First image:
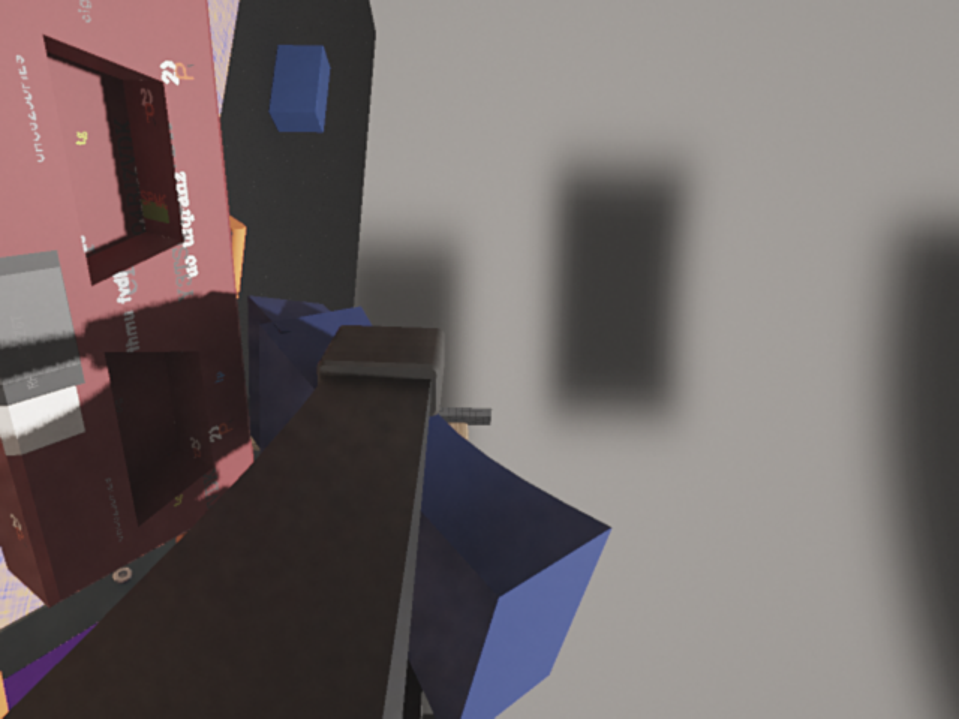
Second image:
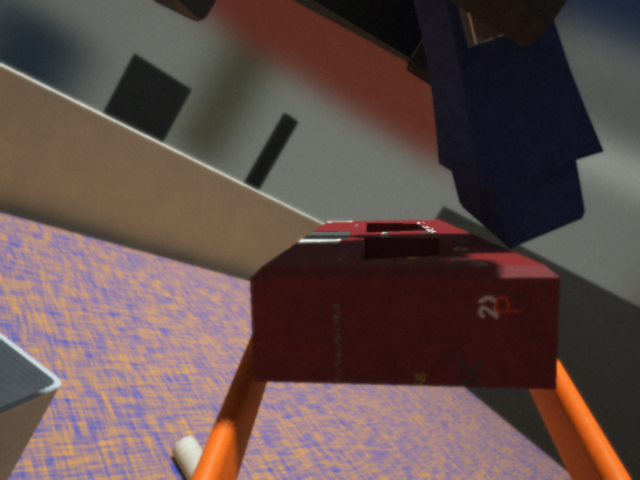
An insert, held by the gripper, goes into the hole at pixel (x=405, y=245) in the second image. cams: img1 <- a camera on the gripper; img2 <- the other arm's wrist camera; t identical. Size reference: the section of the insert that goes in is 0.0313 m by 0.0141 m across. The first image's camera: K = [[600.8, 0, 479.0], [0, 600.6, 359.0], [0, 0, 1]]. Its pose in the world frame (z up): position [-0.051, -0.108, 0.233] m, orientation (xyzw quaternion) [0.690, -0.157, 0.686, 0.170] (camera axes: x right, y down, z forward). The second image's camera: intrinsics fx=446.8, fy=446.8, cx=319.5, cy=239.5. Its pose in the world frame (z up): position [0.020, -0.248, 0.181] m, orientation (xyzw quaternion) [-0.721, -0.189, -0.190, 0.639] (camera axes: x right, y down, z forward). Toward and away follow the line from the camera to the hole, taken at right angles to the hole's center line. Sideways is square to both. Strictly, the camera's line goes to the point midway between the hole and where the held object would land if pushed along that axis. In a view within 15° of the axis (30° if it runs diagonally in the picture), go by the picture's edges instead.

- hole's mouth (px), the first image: [166, 427]
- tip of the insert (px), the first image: [282, 359]
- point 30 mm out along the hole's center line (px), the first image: [283, 489]
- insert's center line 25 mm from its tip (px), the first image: [346, 432]
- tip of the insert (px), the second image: [517, 214]
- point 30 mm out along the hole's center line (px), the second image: [404, 75]
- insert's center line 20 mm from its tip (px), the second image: [495, 111]
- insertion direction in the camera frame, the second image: [0.02, 0.99, 0.11]
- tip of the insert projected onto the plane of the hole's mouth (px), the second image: [516, 239]
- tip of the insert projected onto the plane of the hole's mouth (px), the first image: [266, 352]
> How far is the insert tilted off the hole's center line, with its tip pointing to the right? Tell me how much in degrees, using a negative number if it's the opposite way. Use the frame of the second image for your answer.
13
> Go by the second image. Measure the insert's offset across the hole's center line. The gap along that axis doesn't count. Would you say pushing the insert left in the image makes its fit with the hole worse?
No
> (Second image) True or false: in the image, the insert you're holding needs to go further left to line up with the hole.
True
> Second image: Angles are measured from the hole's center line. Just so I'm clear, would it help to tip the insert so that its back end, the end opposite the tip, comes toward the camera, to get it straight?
No
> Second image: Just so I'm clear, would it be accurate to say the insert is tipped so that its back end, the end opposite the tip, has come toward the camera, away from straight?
Yes
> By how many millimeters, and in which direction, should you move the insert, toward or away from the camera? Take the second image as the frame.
11.4 mm toward the camera
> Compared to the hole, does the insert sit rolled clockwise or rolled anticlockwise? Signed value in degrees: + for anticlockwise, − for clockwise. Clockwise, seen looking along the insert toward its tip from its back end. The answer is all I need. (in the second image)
2
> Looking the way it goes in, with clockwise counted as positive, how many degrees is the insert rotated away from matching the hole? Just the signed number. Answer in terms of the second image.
-2
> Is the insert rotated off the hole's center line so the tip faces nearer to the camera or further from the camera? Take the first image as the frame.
further
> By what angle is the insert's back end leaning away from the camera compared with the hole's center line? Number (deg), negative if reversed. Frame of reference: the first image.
-5
